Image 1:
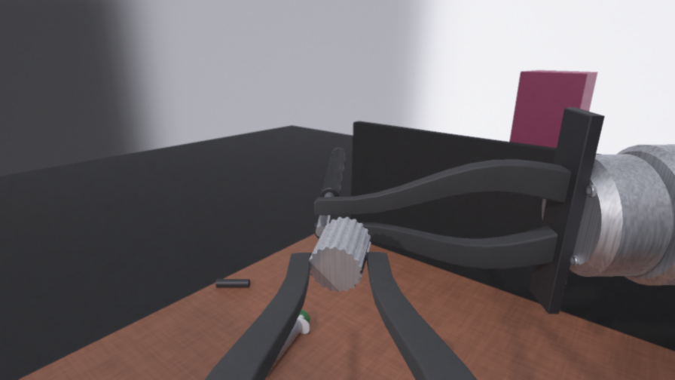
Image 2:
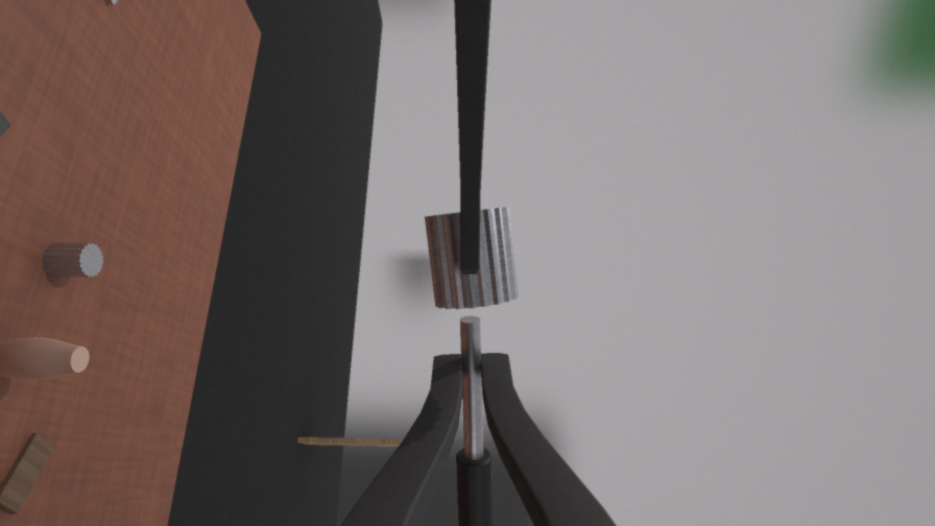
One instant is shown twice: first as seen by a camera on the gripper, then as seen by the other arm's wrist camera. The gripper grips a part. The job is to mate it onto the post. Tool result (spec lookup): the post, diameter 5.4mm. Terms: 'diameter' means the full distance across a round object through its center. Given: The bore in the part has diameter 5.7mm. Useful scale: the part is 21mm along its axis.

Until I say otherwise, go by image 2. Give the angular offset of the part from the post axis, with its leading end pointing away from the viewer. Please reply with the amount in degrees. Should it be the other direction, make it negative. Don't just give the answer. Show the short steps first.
If it were straight, the part would be seen about 72° from end-on
It's seen about 81° from end-on
Its tail end leans 81 - 72 = 9° away from the viewer, so its leading end points toward the viewer
Answer: -9

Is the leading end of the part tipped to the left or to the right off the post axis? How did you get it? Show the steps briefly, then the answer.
Leading end at (476, 300)
10 mm back along its center line: (472, 259)
If it were straight, that would be at (475, 260)
The difference has a component of 3.7 px to the left
At about 4.23 px/mm, that's 3.7 / 4.23 = 0.9 mm
Its tail end leans asin(0.9 / 10) = 5° that way, so its leading end points to the right
Answer: right

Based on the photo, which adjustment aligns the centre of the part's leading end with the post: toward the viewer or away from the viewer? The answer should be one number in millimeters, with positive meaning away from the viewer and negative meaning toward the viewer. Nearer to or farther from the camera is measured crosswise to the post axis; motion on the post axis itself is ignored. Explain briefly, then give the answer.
Image 2: leading end at (476, 300), post at (470, 319)
Image 1: leading end at (346, 238), post at (321, 231)
Let g be the gap along the axis, d the offset away from image 2's camera, and s the offset to the right in image 2
s ≈ 1.8 mm
In image 2 it looks 4.3 mm out along the axis: 0.94 g + 0.34 d = 4.3
In image 1 it looks 10.5 mm across the axis (right is positive): -0.98 d - 0.21 s = 10.5
Solving: g = 8.6 mm, d = -11.1 mm
Answer: 11.1
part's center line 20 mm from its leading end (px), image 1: (335, 267)
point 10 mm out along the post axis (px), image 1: (319, 243)
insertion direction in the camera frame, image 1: [0.06, -0.36, 0.93]
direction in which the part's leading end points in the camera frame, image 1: [0.22, -0.43, 0.87]
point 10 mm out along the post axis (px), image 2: (469, 282)
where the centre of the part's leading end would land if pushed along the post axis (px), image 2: (477, 334)
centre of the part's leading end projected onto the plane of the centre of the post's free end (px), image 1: (347, 228)
